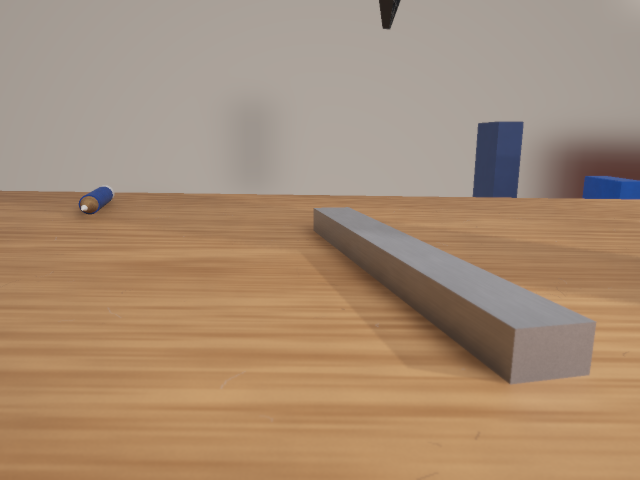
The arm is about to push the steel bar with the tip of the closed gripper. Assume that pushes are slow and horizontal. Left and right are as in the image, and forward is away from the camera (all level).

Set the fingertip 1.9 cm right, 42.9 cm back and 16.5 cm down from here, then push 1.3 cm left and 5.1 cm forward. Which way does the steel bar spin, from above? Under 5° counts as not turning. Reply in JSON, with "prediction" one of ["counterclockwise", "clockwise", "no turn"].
{"prediction": "no turn"}
